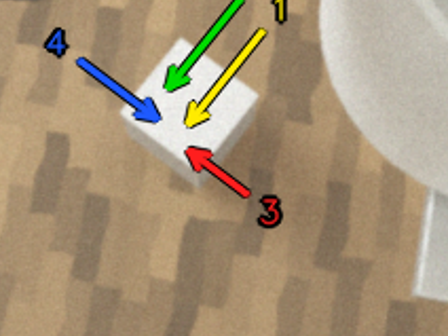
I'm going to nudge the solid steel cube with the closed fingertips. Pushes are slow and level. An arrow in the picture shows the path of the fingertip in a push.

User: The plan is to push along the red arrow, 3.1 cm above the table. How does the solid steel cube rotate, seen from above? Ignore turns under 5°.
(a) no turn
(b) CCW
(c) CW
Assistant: c
